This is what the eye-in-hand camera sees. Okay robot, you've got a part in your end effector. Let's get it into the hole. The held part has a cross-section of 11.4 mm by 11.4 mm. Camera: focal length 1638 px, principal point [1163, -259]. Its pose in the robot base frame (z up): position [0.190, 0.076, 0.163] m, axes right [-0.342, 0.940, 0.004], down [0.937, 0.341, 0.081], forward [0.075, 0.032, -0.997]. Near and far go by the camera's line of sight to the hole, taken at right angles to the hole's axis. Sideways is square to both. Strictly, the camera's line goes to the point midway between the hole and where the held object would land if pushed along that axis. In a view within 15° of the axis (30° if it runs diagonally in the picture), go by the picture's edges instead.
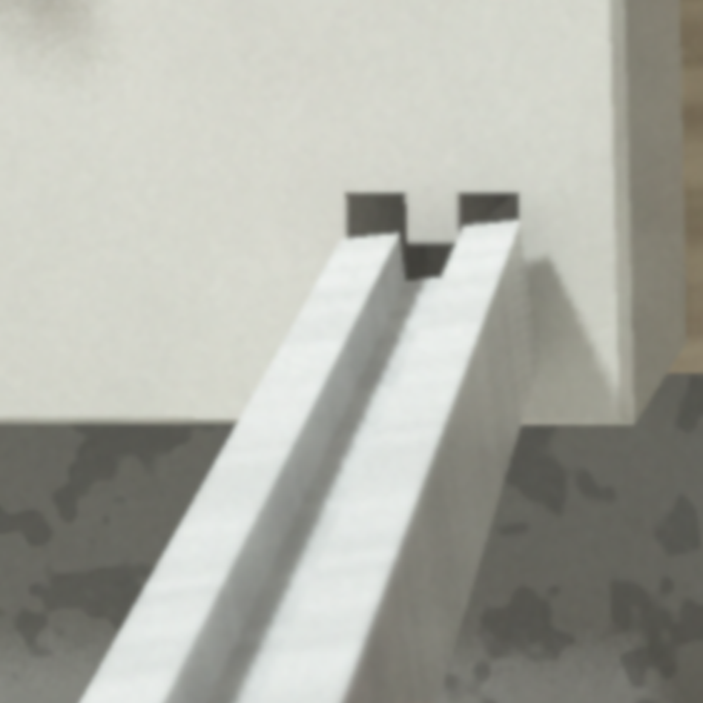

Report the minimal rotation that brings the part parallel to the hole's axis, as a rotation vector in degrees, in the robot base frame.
[13, -5, 0]
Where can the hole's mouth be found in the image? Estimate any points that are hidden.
[434, 276]
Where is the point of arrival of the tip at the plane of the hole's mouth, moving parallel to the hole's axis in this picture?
[454, 292]
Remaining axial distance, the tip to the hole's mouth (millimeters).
2.1 mm
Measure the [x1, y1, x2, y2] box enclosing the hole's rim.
[345, 192, 522, 360]
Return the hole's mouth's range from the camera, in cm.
13.0 cm
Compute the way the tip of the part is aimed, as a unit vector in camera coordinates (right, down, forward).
[-0.19, -0.23, 0.96]
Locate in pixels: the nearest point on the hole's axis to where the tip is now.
[421, 288]
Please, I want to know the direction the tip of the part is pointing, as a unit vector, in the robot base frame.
[-0.08, -0.22, -0.97]
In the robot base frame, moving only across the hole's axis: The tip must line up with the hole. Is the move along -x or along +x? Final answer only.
-x
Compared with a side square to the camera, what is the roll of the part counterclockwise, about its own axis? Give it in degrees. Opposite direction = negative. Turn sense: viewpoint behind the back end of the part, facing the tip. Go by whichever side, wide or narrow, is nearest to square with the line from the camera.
26.2
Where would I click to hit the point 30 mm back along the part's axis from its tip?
[303, 633]
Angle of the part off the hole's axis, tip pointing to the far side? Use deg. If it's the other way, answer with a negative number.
1.7
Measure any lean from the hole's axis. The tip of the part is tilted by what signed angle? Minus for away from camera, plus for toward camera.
-1.7°
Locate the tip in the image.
[441, 305]
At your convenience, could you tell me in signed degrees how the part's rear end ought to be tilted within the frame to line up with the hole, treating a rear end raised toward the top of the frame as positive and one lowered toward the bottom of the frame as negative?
+13.6°
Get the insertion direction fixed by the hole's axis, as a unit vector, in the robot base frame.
[0.00, 0.00, -1.00]
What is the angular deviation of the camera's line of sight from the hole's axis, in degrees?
31.7 deg
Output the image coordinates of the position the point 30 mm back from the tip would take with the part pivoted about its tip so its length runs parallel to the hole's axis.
[181, 558]
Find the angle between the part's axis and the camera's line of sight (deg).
33.2 deg
